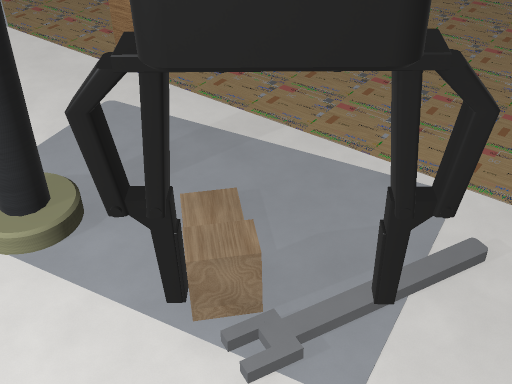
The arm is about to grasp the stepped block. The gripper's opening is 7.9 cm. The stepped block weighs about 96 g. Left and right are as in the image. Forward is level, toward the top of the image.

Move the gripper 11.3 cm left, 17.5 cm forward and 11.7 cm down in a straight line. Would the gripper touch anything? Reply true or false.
true
